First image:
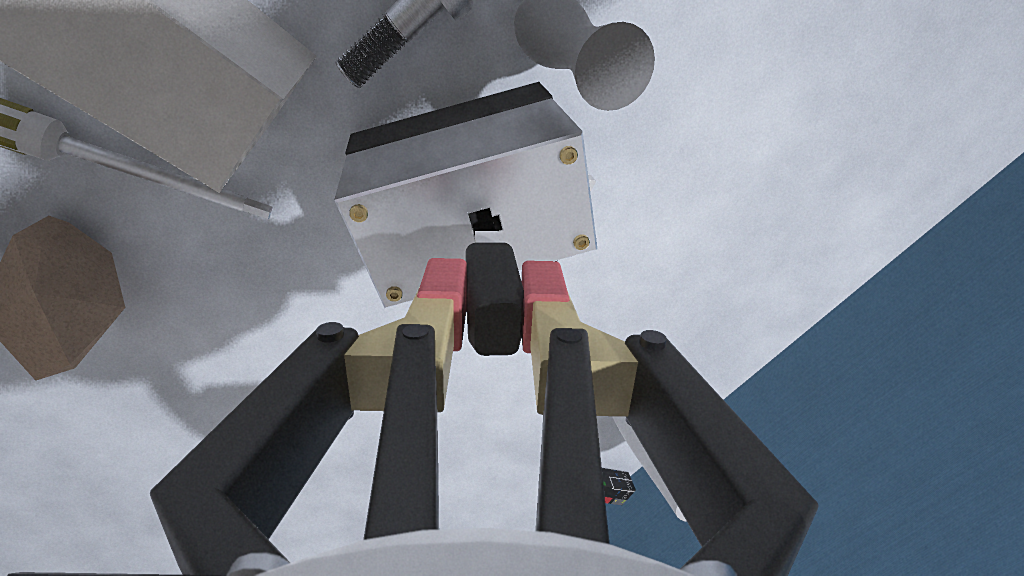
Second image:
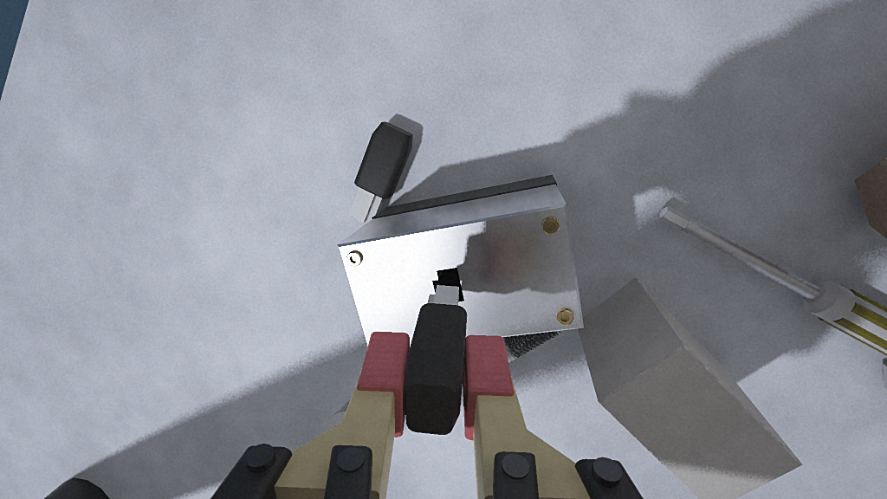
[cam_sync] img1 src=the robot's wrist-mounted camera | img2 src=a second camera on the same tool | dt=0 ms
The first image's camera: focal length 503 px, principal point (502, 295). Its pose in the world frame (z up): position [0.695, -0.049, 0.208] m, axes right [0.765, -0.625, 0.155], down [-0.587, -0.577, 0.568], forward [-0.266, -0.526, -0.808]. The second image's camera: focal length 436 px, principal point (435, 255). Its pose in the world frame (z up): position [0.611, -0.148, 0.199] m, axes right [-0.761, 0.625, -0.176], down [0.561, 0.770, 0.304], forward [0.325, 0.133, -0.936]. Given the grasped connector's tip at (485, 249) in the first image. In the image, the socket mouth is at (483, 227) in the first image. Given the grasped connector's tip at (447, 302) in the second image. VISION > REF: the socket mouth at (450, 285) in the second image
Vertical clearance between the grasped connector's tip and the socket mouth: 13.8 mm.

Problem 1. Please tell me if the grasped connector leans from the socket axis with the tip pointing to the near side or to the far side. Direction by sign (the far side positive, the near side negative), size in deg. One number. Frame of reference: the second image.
-5
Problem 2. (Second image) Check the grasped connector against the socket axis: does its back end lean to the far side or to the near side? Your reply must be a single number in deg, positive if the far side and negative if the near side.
5
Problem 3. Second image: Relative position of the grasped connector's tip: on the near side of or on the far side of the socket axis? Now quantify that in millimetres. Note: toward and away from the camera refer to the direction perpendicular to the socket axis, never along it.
0.5 mm to the near side
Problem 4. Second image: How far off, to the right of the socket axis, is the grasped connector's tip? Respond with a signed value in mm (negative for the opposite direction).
0.9
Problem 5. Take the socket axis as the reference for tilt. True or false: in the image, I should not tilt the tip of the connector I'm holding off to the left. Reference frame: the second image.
True
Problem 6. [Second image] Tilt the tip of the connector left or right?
Right
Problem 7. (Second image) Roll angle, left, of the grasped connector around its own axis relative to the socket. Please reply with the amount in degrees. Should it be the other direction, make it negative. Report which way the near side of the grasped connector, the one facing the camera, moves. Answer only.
-15
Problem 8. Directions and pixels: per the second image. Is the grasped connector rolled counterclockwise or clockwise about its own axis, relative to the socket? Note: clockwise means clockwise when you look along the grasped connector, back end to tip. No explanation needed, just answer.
Clockwise
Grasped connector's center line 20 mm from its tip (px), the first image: (490, 279)
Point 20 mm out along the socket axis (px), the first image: (492, 258)
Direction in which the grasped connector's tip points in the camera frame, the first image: [-0.09, -0.48, 0.87]
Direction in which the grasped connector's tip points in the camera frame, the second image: [0.11, -0.41, 0.90]
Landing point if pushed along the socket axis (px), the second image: (453, 285)
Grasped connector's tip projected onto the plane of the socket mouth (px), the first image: (480, 227)
